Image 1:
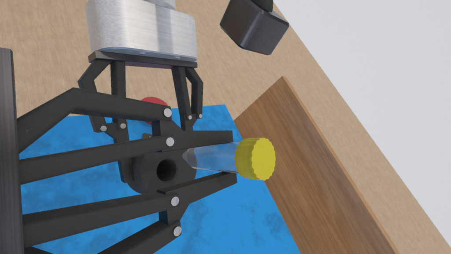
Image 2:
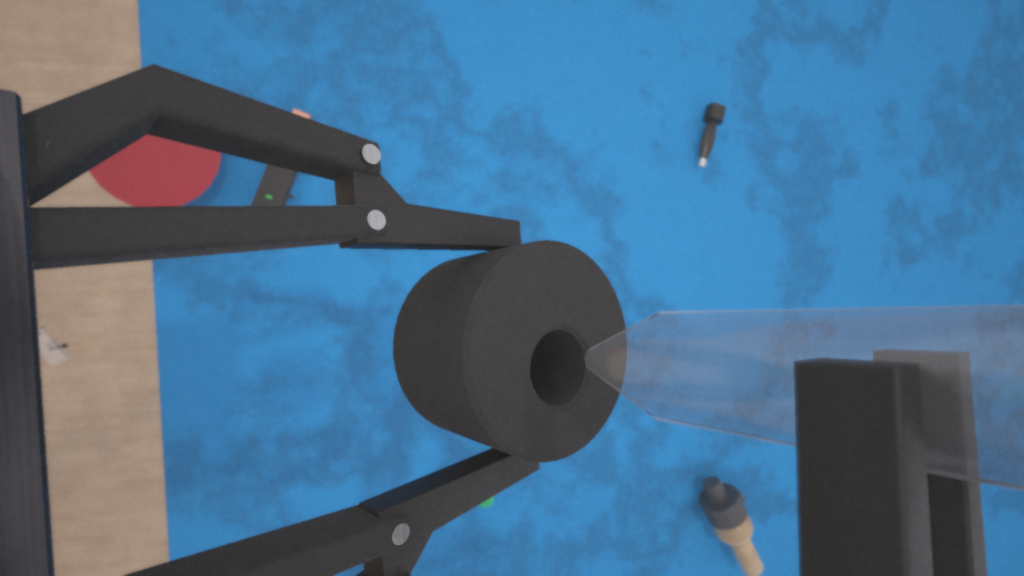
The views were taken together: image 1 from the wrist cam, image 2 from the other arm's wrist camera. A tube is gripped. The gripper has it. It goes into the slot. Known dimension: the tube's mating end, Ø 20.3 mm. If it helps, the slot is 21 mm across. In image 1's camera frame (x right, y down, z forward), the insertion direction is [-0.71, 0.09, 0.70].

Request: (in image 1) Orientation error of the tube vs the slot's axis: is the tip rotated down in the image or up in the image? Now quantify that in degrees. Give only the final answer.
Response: Up, 0.7 degrees
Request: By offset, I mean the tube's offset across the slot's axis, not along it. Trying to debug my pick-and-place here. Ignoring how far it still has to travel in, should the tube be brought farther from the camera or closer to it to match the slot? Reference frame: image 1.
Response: Closer
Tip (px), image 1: [184, 155]
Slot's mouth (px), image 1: [167, 170]
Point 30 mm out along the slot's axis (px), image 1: [185, 172]
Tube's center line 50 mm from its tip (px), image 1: [224, 157]
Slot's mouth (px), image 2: [562, 368]
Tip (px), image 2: [592, 359]
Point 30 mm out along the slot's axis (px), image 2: [655, 378]
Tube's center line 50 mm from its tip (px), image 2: [876, 383]
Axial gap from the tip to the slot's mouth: 24 mm
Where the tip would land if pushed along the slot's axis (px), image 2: [524, 353]
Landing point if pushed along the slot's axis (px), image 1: [170, 155]
